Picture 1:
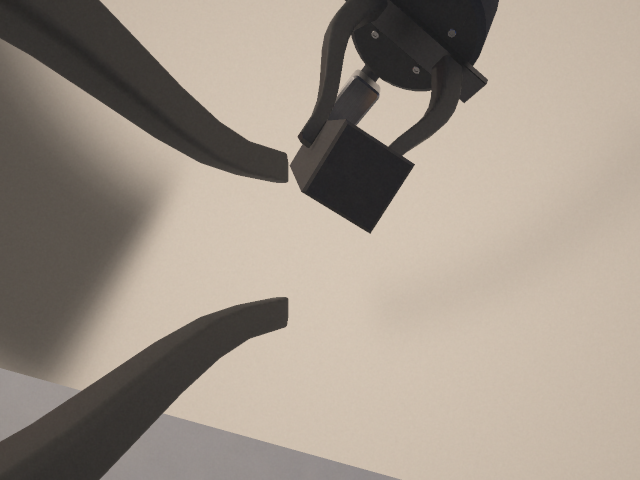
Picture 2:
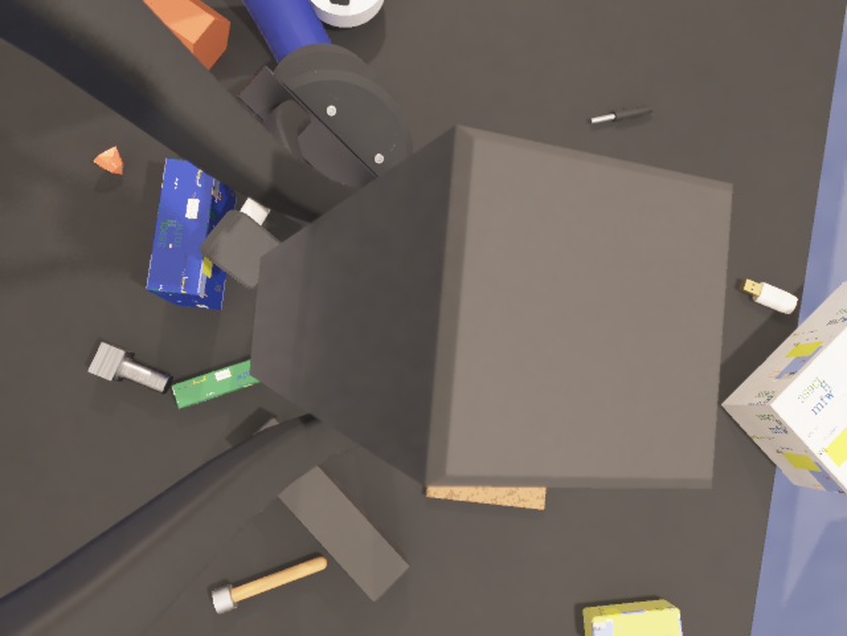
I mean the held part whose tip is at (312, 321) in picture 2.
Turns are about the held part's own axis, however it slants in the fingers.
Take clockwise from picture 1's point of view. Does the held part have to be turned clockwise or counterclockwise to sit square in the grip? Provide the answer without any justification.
Clockwise
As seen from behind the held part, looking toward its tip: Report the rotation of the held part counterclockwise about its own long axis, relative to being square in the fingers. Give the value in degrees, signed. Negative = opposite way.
-5
